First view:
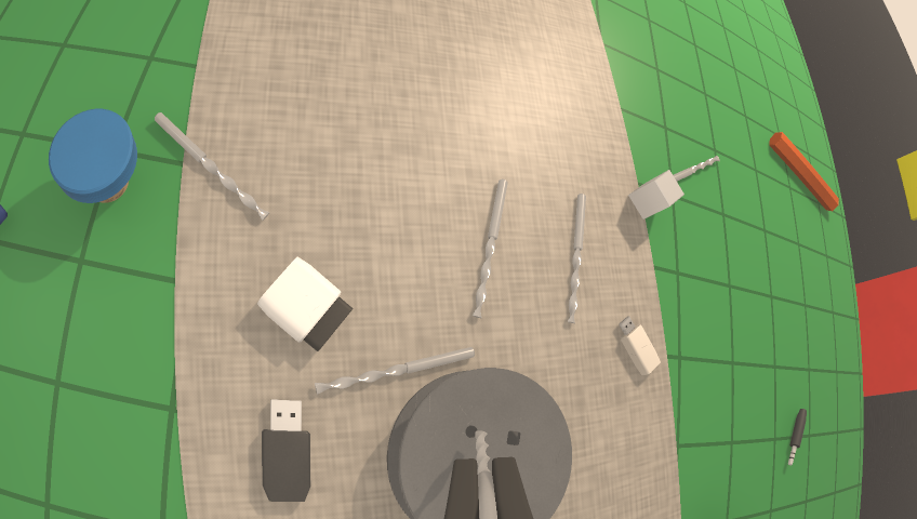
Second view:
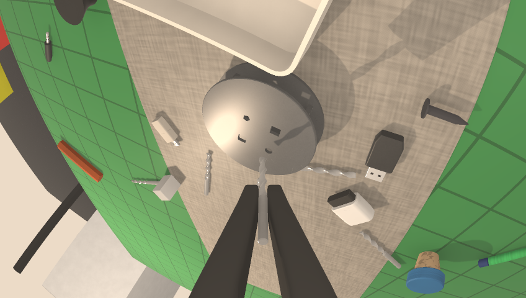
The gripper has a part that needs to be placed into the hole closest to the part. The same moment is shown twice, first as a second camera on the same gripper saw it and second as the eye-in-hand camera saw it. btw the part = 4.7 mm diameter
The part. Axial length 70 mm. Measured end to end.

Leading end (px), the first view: [481, 433]
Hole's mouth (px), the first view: [471, 431]
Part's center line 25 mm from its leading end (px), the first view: [483, 459]
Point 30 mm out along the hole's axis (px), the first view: [506, 436]
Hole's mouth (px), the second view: [268, 150]
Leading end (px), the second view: [262, 158]
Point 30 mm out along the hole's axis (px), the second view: [248, 185]
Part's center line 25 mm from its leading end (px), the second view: [262, 182]
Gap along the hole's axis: 7.5 mm
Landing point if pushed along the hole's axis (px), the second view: [267, 150]
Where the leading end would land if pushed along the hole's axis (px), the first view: [473, 432]
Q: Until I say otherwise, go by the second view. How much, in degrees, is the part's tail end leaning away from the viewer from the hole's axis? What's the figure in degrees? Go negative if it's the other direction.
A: -24
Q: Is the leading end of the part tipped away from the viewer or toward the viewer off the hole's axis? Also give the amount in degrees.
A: 24 degrees away
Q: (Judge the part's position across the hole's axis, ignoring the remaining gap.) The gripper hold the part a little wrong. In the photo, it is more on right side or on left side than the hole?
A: Left side
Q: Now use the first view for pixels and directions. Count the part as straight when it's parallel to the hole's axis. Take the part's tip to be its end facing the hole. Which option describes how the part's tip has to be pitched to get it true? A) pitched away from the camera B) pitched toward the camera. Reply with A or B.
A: B
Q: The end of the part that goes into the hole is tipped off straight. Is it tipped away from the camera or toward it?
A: away
